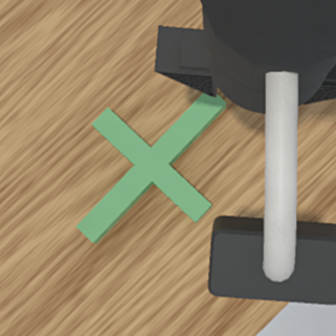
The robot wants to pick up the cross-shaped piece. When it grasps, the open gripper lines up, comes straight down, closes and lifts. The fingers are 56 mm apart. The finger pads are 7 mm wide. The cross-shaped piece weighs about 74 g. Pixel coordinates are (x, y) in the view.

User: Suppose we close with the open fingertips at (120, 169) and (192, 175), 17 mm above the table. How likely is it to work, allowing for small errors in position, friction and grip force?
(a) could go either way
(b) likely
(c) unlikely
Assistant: a
